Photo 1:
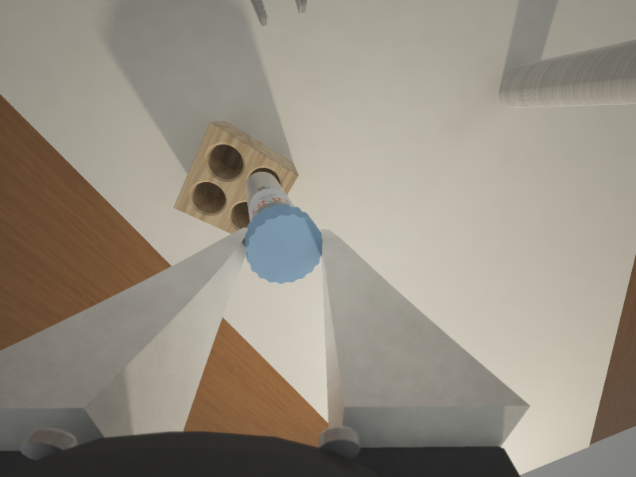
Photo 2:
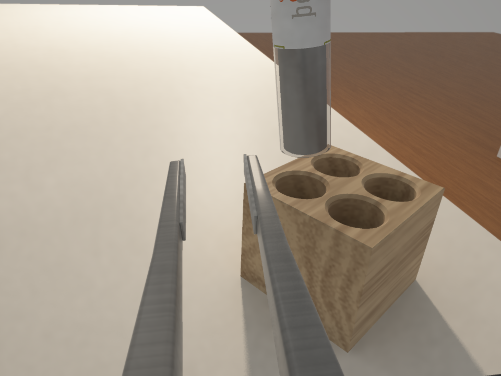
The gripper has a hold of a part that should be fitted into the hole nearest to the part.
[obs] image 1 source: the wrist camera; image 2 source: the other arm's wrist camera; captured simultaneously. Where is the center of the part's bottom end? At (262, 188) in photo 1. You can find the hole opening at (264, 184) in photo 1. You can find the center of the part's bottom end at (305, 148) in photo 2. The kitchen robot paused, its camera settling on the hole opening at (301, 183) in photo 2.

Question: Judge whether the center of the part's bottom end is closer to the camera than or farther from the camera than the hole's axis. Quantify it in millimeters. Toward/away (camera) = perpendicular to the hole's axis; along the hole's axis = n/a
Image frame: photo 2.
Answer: closer, 2.9 mm
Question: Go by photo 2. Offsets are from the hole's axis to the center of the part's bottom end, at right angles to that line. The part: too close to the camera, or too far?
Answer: Too close
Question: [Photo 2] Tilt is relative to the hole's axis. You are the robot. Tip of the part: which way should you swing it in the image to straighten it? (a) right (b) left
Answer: b
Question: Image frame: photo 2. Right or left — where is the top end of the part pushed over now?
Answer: It is pushed over to the left.
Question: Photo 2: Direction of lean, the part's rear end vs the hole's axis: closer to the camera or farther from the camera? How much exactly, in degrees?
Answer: 0°
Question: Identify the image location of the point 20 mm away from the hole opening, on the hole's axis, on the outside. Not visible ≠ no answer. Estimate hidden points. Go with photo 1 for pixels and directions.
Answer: (263, 189)
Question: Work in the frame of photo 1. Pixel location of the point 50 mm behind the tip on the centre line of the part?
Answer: (269, 206)
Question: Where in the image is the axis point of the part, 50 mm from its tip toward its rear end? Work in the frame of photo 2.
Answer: (302, 58)
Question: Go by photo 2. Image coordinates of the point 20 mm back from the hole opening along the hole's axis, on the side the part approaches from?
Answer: (304, 153)
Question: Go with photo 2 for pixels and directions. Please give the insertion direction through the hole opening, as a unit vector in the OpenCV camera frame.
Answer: [-0.04, 0.86, 0.50]
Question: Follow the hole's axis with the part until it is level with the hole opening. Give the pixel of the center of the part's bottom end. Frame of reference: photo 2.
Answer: (300, 186)
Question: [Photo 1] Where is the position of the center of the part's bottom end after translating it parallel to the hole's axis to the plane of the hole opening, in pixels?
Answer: (263, 181)
